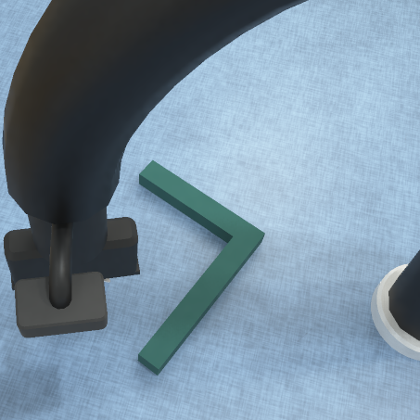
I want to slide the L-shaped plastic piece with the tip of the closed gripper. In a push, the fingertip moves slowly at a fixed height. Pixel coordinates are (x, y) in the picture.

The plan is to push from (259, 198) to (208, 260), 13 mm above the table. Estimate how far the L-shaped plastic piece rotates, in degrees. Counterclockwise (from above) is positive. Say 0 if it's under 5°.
-10
